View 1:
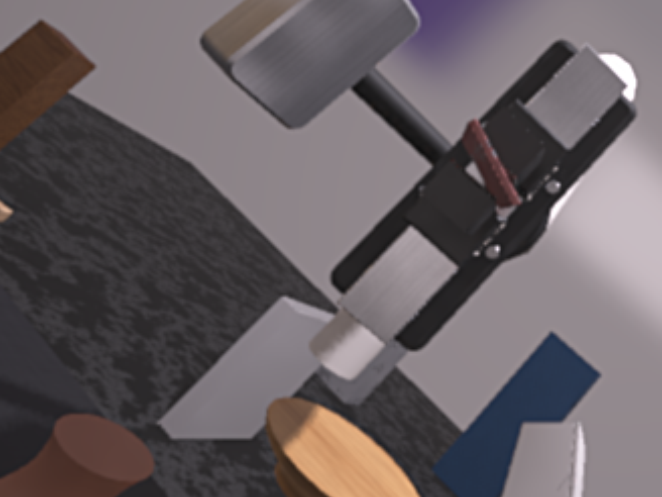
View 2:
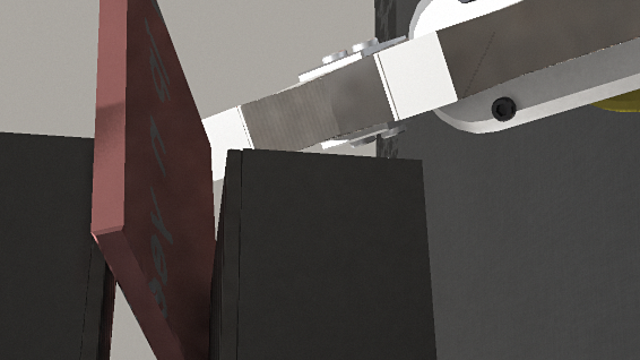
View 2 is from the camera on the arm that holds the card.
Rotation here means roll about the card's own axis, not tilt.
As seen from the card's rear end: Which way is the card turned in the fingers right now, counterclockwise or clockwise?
counterclockwise
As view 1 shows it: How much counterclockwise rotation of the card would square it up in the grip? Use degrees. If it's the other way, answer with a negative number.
19
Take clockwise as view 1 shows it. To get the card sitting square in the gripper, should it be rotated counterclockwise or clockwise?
counterclockwise
